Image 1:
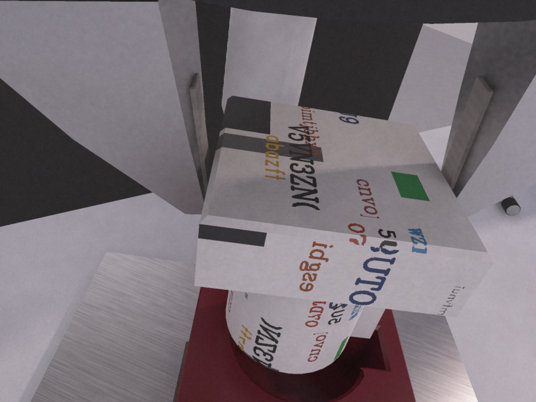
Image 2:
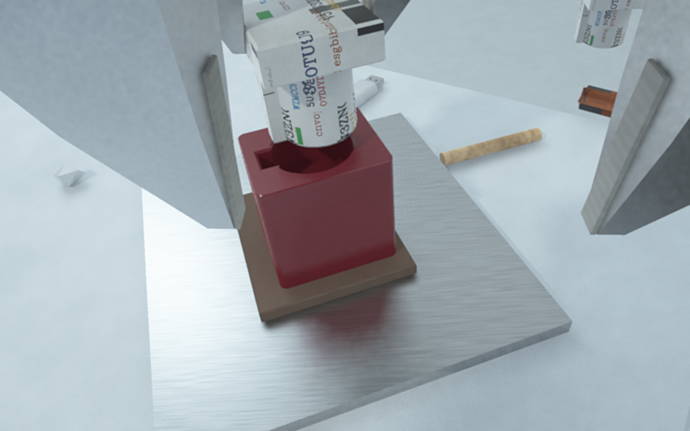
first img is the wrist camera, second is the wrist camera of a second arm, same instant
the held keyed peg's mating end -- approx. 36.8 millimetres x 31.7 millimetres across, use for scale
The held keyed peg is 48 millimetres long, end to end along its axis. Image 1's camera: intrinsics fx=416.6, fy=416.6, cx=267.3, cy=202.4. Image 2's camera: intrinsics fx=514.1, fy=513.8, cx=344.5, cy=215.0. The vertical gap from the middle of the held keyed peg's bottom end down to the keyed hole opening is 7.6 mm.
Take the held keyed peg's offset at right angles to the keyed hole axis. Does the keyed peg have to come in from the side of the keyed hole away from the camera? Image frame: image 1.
No
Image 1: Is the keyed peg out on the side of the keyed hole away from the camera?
No
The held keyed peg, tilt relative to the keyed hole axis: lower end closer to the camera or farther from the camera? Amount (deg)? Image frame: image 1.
1° farther
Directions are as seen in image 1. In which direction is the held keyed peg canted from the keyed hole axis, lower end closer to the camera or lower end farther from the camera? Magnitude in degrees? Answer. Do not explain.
1° farther
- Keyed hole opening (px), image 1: [299, 336]
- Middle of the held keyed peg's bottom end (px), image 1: [286, 318]
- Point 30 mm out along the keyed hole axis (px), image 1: [327, 256]
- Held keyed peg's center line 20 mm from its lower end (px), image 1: [303, 264]
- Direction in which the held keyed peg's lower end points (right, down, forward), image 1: [-0.16, 0.78, 0.60]
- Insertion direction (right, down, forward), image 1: [-0.16, 0.79, 0.59]
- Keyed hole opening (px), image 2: [311, 146]
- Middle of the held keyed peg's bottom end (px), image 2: [319, 127]
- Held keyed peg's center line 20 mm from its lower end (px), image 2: [313, 84]
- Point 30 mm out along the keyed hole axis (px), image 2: [301, 83]
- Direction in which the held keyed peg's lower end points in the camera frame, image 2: [0.09, 0.74, 0.66]
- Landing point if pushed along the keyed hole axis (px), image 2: [322, 142]
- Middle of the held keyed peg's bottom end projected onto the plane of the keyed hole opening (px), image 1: [281, 336]
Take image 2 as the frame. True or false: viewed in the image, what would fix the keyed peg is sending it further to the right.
False
